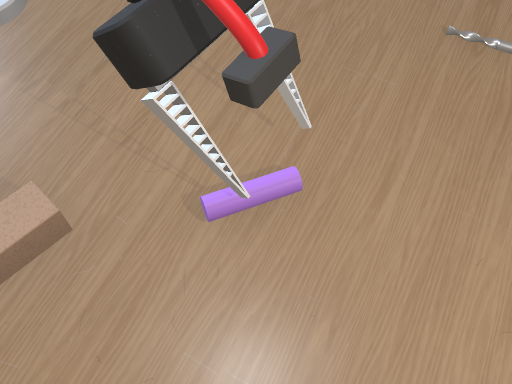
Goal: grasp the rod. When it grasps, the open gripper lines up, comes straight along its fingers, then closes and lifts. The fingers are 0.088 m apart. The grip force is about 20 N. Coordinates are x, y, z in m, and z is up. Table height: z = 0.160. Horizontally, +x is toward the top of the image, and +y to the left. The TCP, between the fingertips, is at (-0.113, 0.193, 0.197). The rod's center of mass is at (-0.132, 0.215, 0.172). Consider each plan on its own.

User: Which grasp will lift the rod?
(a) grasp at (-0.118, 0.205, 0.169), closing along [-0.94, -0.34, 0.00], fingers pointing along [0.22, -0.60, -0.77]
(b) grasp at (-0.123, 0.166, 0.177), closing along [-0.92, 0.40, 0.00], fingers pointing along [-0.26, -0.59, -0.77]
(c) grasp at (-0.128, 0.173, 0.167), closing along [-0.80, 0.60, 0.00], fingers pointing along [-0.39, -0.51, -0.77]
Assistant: (a)
